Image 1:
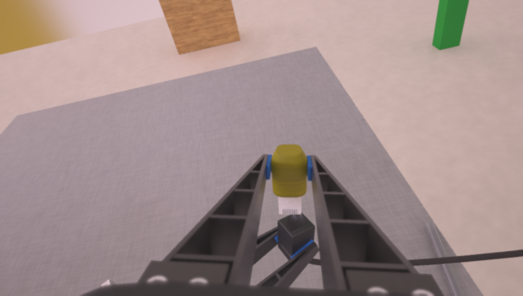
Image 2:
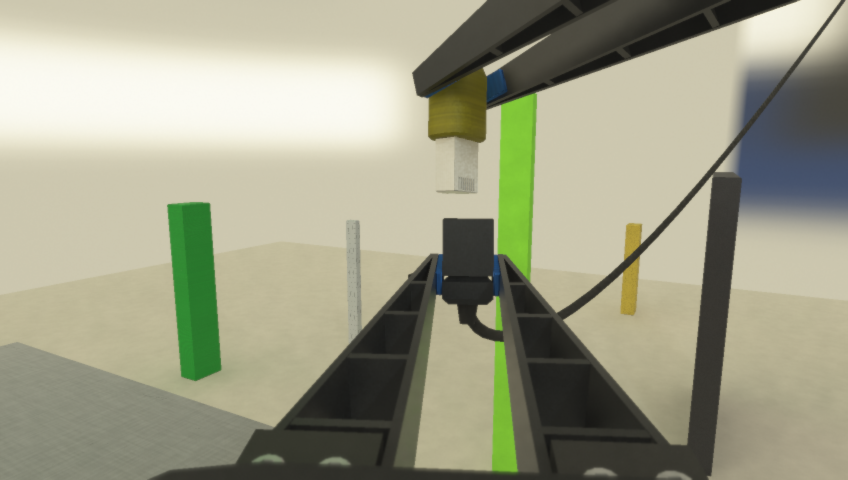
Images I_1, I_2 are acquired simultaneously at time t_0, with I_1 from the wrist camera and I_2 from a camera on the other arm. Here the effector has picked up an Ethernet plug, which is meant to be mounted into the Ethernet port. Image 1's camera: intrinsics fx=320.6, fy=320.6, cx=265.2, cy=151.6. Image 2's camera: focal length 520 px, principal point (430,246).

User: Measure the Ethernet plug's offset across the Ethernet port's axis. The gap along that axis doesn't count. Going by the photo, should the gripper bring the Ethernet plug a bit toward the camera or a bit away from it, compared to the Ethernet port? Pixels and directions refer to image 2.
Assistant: A bit away from the camera, 1.8 mm.
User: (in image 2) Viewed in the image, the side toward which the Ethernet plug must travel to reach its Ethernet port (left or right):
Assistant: Right
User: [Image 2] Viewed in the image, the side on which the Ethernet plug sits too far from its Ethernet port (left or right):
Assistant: Left
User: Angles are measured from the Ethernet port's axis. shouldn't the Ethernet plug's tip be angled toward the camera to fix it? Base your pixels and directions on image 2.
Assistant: yes
